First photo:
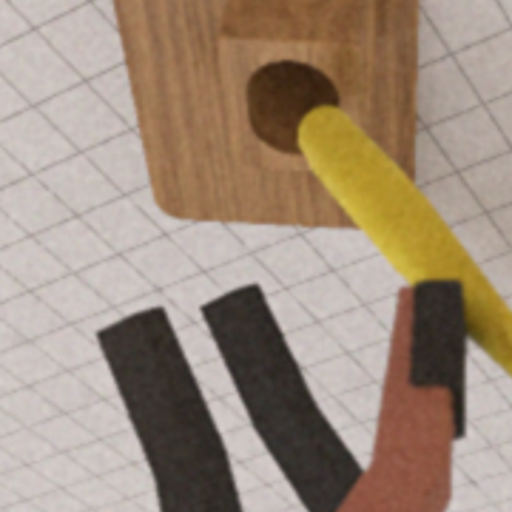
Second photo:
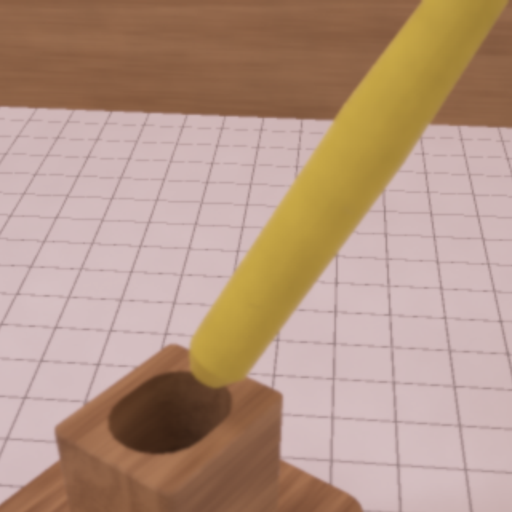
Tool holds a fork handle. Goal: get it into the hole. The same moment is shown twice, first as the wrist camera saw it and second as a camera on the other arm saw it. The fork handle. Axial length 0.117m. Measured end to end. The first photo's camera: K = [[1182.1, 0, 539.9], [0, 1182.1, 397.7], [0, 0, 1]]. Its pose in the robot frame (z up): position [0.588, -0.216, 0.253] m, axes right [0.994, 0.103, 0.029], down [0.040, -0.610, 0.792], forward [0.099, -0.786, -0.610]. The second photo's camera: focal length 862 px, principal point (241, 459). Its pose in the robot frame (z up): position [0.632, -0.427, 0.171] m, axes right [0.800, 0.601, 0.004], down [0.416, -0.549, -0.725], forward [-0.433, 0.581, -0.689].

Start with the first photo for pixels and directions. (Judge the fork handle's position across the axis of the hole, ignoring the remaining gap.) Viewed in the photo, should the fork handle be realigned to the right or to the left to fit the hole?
Left

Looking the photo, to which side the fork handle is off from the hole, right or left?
Right

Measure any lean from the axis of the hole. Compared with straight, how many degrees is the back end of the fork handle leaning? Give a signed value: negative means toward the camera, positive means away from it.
-22.8°

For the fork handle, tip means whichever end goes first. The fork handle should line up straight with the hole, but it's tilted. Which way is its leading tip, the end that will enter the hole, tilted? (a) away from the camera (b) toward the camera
a

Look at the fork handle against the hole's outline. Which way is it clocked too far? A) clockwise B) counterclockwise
B

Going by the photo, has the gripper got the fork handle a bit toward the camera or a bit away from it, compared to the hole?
A bit toward the camera, 3.2 mm.

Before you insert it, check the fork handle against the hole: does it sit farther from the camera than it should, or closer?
Closer

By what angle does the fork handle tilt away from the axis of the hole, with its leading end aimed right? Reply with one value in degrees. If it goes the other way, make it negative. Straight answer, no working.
-20.1

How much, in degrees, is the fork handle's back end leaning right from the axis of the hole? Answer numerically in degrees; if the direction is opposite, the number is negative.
20.1
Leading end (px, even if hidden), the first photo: (323, 137)
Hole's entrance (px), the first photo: (293, 109)
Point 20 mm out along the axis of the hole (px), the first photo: (281, 187)
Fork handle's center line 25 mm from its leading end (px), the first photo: (375, 194)
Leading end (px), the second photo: (210, 368)
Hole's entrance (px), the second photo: (171, 410)
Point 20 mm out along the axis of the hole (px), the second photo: (163, 299)
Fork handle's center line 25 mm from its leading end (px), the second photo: (305, 232)
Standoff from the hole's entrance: 9.5 mm
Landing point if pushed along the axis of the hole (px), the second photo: (211, 418)
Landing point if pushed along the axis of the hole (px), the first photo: (328, 101)
